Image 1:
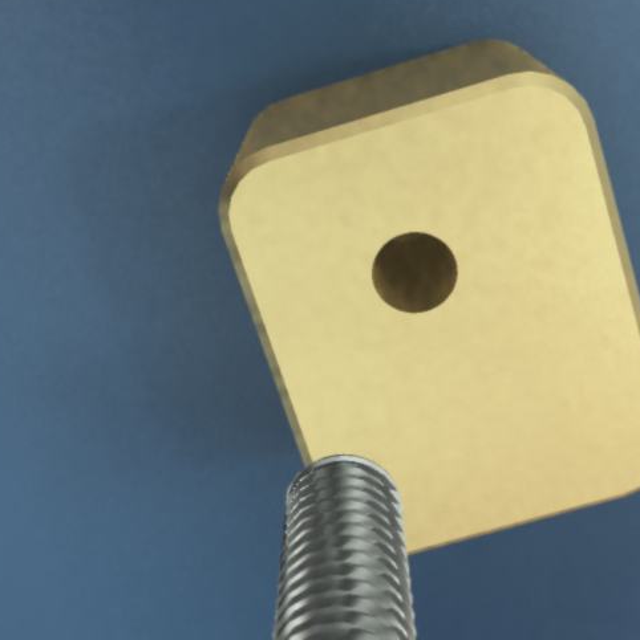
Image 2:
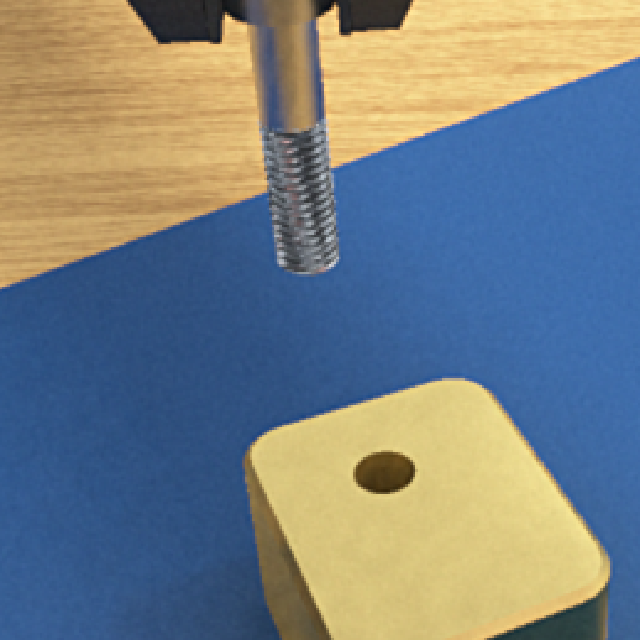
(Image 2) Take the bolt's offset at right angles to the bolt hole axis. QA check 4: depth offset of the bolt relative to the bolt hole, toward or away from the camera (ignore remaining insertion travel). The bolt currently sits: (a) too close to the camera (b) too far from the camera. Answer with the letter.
a
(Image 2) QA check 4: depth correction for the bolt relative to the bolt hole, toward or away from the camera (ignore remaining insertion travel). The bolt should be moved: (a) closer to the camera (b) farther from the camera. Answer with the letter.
b
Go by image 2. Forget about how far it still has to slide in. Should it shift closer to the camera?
No
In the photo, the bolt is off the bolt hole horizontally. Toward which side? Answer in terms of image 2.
The left side
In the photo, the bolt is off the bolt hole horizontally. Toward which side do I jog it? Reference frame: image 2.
The right side
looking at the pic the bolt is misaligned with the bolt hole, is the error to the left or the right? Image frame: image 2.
to the left
